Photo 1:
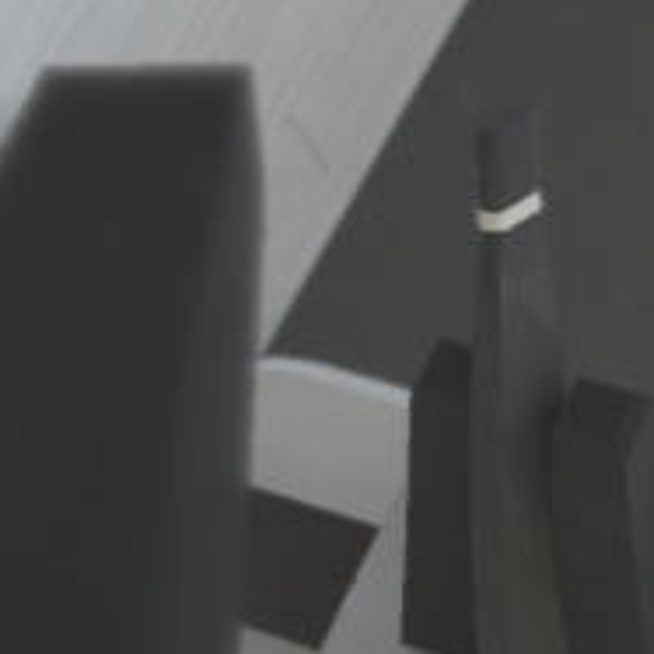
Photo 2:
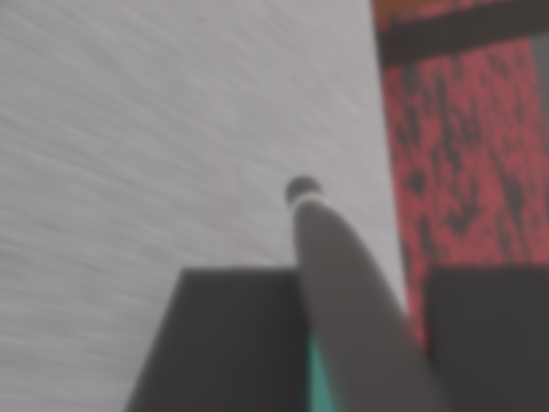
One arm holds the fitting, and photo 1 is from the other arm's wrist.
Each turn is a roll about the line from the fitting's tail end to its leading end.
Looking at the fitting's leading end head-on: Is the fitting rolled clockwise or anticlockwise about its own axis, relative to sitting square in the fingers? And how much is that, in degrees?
14.0° clockwise

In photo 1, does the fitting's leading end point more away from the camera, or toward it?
toward

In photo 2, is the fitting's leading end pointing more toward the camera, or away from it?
away
